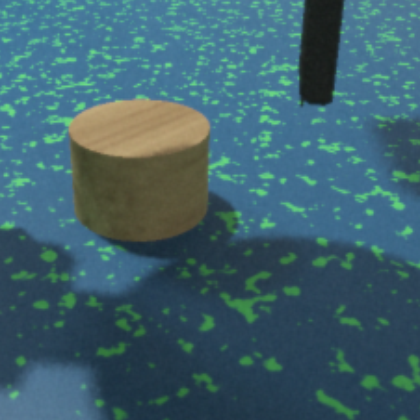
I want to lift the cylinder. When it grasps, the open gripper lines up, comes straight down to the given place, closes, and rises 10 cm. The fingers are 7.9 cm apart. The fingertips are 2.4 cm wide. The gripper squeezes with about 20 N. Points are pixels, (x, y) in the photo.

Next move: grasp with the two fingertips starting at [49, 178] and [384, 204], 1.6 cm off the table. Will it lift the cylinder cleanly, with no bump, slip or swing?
No
